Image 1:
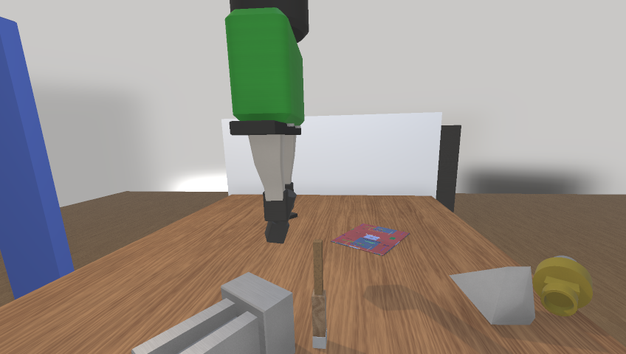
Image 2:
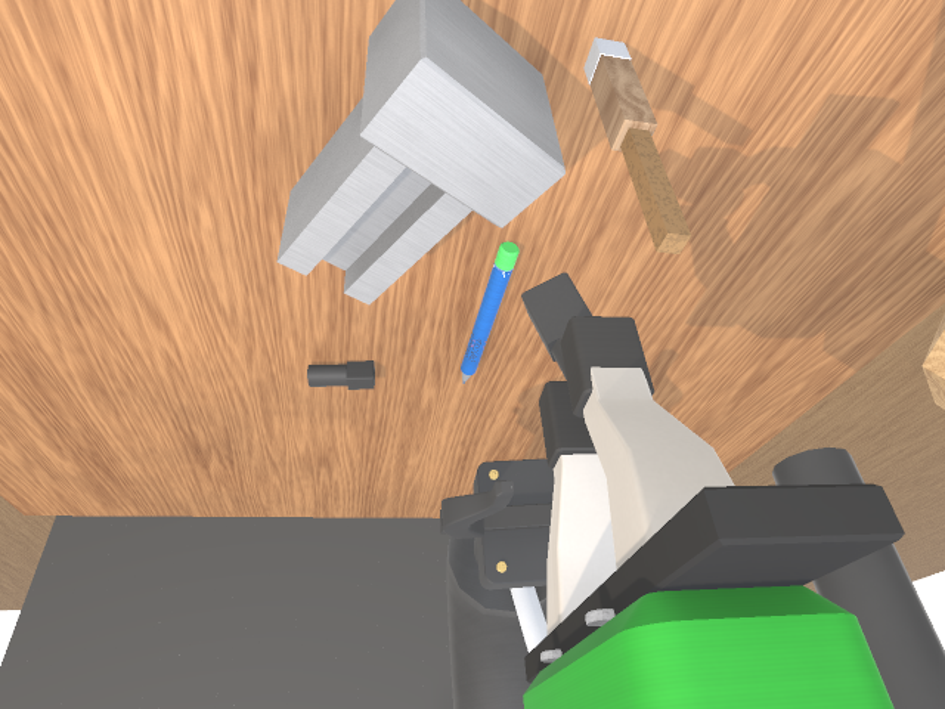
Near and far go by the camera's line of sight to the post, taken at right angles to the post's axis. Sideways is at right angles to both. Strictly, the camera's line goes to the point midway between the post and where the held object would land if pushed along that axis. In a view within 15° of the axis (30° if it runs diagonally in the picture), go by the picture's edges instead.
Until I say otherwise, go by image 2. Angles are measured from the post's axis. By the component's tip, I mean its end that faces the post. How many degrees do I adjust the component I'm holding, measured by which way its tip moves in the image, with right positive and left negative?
15°
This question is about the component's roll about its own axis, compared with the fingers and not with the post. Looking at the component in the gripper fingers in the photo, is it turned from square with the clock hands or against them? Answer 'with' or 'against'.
against
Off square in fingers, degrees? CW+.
-24°
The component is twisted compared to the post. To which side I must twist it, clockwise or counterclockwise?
Clockwise
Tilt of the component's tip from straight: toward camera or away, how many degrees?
Toward, 14°
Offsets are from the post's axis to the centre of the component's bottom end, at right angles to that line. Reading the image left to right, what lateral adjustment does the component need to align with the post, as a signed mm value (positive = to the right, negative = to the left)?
+31.9 mm
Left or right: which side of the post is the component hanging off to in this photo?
left
